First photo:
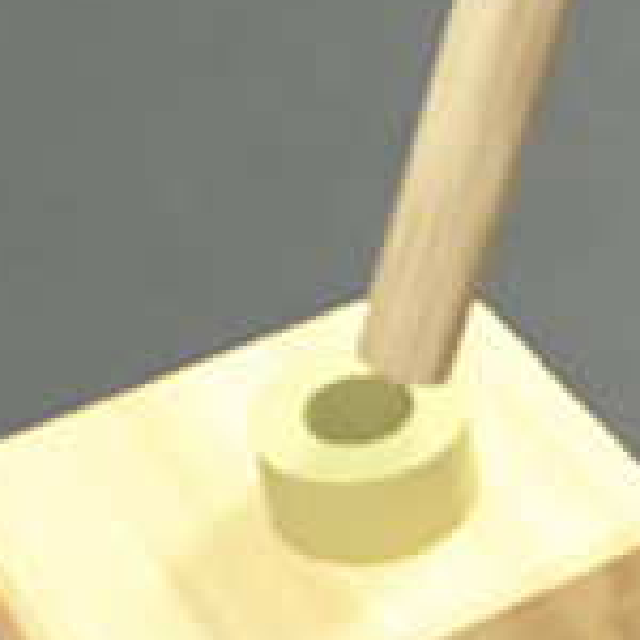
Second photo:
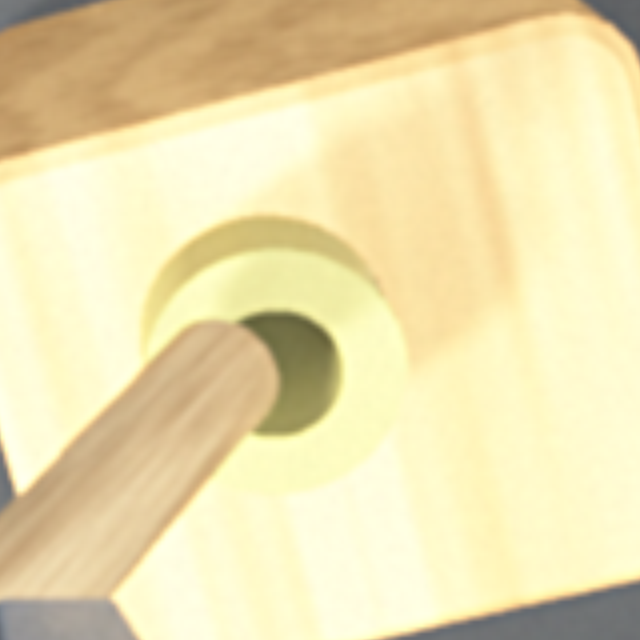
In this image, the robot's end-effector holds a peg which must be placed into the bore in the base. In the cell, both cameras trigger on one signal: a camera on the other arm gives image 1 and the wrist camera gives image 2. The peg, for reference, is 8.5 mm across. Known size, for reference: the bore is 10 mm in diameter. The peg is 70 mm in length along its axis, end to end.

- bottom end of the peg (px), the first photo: (403, 362)
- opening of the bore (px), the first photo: (357, 409)
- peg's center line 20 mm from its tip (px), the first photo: (469, 146)
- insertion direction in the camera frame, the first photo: [0.01, 0.73, 0.69]
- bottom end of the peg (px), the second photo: (220, 373)
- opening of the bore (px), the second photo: (275, 374)
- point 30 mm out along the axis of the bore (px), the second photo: (319, 531)
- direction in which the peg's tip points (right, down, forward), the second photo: [0.49, -0.36, 0.79]
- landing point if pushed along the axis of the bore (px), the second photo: (215, 350)
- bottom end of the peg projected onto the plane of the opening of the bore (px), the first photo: (412, 410)

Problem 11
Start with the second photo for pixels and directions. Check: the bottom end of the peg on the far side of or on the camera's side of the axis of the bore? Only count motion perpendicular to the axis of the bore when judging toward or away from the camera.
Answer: camera's side

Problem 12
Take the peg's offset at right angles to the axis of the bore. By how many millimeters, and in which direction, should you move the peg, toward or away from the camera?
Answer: 3 mm away from the camera

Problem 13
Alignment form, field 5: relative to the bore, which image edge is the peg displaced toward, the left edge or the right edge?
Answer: Left edge

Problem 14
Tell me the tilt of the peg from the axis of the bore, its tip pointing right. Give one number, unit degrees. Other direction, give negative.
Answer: 26

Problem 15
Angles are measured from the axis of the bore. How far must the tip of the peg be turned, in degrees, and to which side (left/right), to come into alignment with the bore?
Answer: 26 degrees, left
